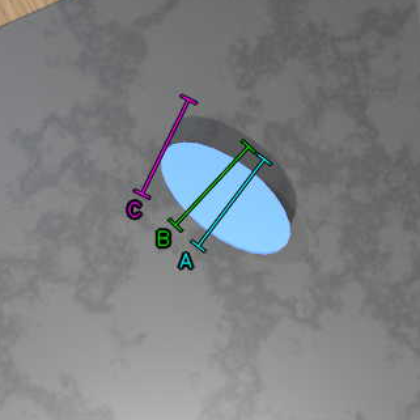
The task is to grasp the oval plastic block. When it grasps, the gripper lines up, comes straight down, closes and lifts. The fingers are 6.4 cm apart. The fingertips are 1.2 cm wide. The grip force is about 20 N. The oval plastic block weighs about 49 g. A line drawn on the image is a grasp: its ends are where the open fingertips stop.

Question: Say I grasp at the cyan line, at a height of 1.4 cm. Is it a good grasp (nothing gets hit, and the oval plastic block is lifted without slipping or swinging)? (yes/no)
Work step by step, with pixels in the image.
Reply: Open fingertips: (198, 246) and (264, 159)
Way in: clear.
The fingers overlap it by 0.5 cm from their tips.
Width at the pads: 4.2 cm
Once gripped, the pads press on it head-on.
Weight: about 49 g
Center of mass: (225, 199), 0.4 cm horizontally from the middle of where it's gripped
The pads can hold that.
Answer: yes
